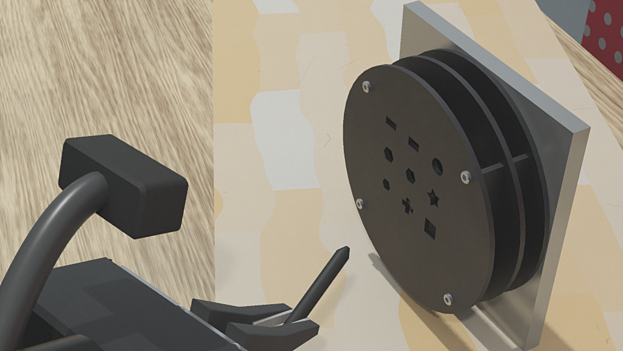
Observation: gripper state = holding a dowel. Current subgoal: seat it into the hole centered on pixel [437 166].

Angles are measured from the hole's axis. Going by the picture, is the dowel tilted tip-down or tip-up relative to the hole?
tip-up
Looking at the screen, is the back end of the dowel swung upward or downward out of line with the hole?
downward
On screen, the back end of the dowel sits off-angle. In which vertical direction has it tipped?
Down
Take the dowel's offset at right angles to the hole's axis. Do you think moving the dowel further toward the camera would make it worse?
No
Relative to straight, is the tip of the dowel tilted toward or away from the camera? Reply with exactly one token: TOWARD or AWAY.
TOWARD
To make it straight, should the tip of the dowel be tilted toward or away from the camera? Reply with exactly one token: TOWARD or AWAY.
AWAY
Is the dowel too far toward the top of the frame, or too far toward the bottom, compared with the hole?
Too far toward the bottom
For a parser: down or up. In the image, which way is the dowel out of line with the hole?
down
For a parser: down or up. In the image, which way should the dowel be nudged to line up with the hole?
up
